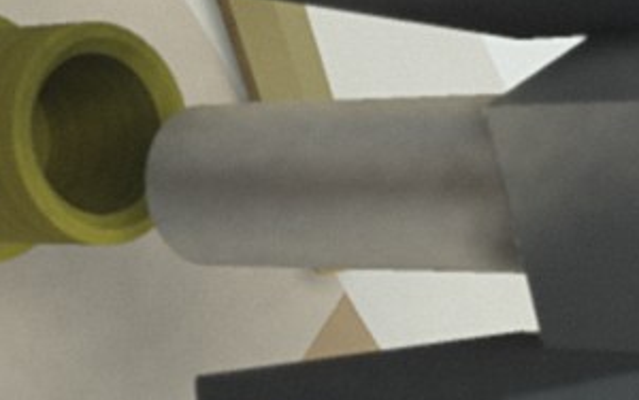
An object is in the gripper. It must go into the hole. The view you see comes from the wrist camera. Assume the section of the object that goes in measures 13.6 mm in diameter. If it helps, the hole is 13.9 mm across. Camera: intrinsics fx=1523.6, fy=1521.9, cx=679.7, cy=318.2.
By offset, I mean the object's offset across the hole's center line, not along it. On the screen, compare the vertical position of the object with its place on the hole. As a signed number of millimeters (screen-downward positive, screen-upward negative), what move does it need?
-4.5 mm
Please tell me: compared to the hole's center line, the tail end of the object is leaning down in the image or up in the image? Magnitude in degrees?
0°
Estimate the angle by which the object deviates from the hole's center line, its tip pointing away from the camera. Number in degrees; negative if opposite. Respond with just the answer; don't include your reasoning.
0
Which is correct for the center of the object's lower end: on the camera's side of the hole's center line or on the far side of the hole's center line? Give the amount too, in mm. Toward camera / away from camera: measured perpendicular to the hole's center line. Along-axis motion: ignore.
Far side, 2.5 mm
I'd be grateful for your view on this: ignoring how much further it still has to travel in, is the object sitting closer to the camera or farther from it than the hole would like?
farther
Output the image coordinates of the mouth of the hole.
(110, 134)
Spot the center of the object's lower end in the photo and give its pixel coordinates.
(207, 185)
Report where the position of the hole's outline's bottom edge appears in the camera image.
(114, 215)
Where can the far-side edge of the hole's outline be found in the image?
(171, 134)
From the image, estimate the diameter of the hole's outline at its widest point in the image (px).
164 px
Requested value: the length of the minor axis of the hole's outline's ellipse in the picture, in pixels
127 px
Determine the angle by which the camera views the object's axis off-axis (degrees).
46°
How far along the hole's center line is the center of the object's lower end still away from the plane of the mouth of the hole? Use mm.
8.3 mm
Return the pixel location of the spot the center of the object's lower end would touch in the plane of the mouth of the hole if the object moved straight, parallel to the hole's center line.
(136, 185)
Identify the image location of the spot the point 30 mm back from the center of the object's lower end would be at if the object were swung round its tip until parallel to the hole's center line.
(503, 184)
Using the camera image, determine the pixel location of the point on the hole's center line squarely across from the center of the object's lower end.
(181, 132)
